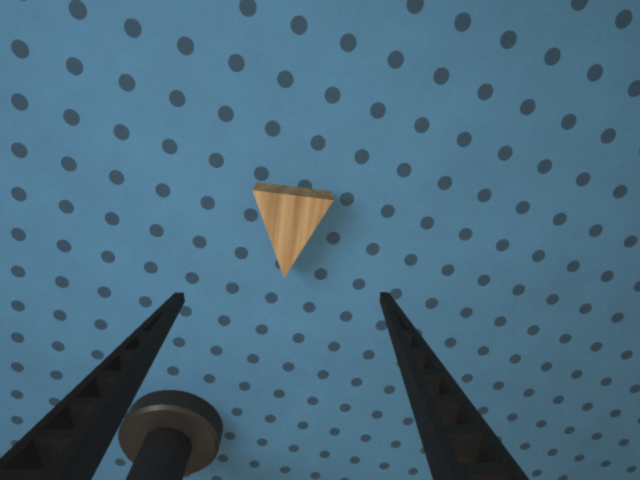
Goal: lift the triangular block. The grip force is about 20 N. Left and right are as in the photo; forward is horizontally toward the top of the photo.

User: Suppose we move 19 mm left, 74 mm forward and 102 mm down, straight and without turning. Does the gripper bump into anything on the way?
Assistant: No

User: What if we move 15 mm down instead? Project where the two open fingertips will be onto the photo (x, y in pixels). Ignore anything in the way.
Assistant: (195, 278) and (373, 279)

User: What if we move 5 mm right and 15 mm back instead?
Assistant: (202, 328) and (389, 328)

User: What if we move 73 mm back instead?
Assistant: (205, 431) and (370, 429)

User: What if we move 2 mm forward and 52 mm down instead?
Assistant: (214, 241) and (363, 241)
